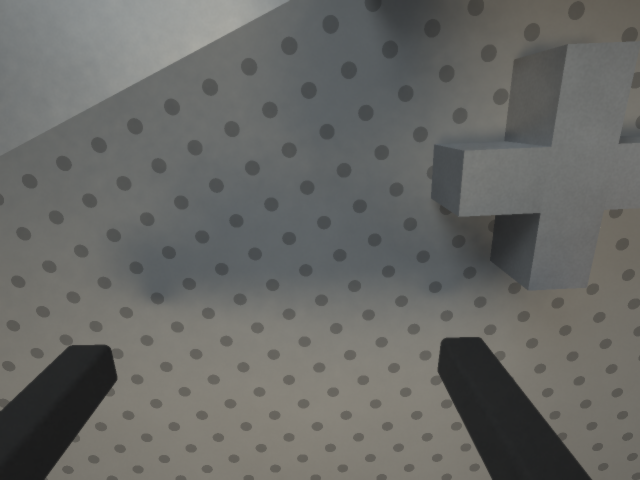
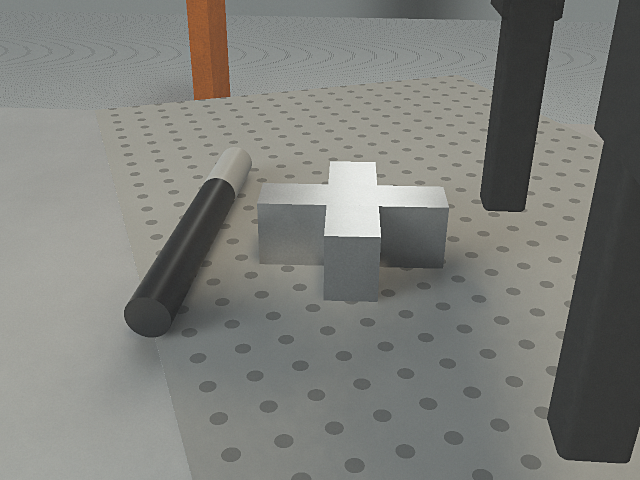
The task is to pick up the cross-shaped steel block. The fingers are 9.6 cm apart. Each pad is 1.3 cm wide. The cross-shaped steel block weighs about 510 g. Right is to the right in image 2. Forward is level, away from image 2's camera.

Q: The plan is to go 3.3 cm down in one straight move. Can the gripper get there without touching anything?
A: Yes
